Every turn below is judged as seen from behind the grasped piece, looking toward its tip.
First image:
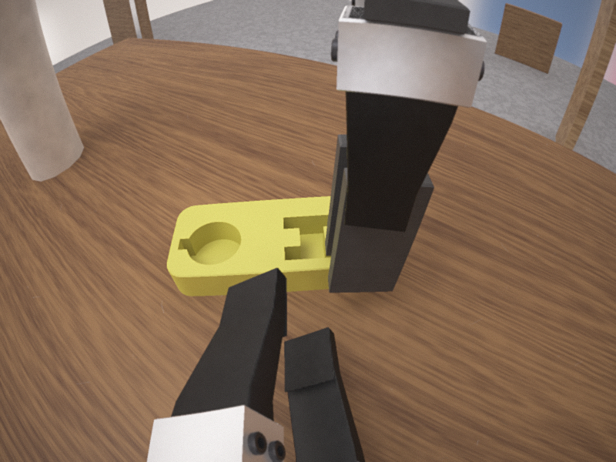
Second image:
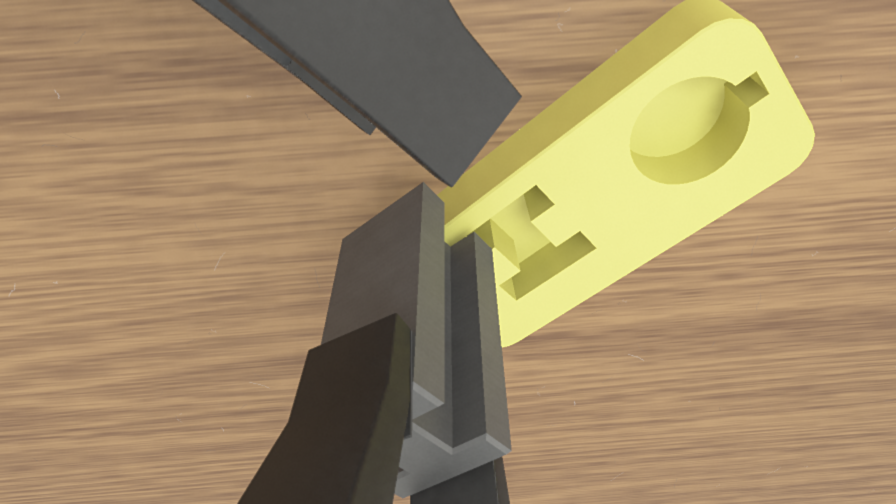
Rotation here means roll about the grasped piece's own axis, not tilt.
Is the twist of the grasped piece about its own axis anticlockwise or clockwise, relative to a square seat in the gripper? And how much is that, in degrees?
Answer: anticlockwise, 11.6 degrees
